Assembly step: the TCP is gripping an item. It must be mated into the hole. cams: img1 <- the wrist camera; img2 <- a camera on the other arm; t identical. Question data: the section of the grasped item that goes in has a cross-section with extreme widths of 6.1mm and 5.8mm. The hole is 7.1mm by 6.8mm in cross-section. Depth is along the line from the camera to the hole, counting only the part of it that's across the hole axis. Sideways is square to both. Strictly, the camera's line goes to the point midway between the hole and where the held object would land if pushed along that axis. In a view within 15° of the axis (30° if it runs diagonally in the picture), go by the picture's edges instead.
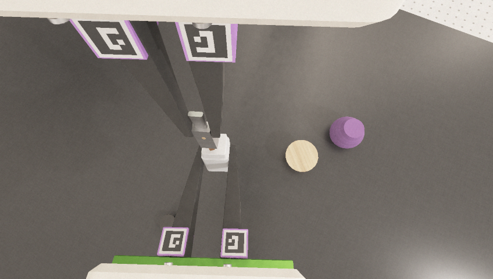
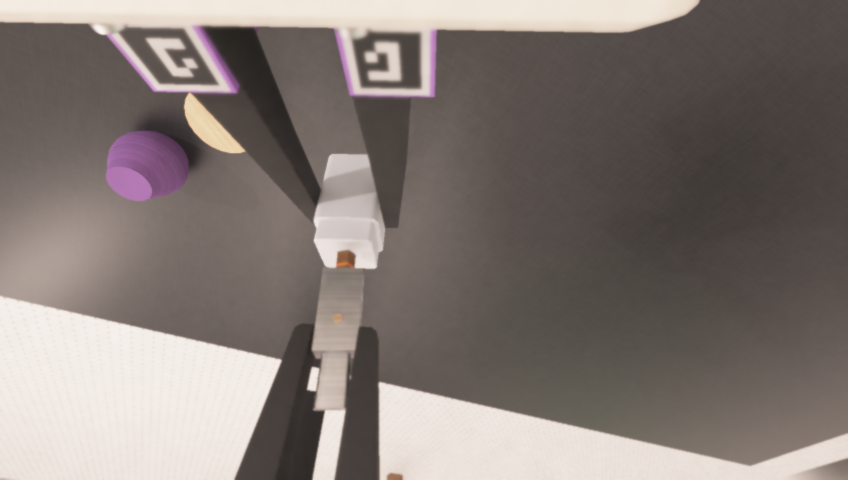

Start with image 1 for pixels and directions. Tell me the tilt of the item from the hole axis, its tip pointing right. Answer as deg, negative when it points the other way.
3
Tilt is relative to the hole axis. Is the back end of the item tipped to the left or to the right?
left
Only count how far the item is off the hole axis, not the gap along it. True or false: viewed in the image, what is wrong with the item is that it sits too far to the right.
False
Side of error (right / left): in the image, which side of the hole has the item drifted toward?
Left
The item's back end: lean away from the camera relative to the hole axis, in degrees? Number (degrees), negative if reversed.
1
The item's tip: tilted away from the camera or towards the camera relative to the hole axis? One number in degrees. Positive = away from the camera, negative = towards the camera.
-1
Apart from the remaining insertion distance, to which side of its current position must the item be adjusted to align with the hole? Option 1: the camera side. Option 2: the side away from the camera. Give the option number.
2
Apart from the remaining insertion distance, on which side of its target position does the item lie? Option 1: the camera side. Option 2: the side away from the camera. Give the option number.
1
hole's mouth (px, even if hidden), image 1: (214, 143)
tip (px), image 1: (212, 147)
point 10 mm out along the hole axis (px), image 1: (212, 137)
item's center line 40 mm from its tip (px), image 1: (198, 120)
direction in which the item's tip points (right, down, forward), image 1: [0.07, 0.45, 0.89]
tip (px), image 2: (346, 254)
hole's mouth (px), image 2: (346, 255)
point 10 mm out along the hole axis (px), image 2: (342, 281)
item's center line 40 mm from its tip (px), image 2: (333, 381)
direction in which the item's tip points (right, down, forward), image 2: [-0.03, -0.84, 0.55]
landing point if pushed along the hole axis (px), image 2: (347, 248)
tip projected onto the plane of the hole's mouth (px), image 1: (212, 148)
